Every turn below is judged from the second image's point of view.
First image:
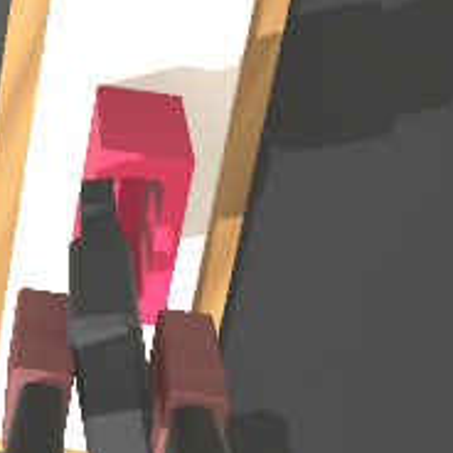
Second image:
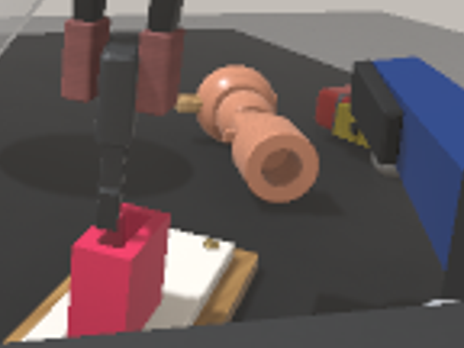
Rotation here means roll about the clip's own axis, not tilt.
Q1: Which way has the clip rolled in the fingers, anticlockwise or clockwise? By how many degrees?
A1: 16° anticlockwise
